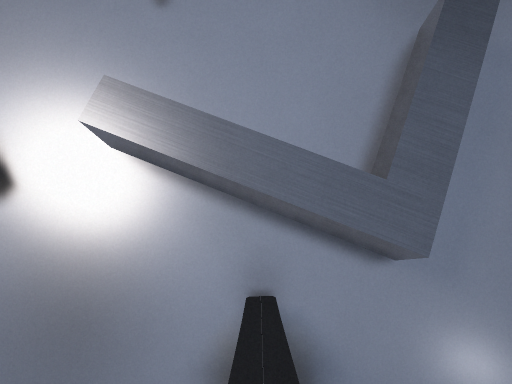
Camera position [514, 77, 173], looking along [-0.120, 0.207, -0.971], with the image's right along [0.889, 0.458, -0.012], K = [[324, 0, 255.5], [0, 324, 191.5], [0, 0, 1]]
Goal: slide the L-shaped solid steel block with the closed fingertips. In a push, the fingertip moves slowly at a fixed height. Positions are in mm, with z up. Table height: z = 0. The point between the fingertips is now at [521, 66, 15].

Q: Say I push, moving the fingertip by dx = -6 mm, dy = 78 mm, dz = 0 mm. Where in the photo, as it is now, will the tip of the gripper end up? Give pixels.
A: [318, 152]

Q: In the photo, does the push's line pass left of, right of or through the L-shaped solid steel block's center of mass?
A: Through it

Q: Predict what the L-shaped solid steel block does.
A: It slides along with almost no turn.

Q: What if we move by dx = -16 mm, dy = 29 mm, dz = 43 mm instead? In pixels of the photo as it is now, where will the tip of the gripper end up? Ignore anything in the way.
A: [257, 212]

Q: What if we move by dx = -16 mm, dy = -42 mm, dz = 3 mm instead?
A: [184, 371]
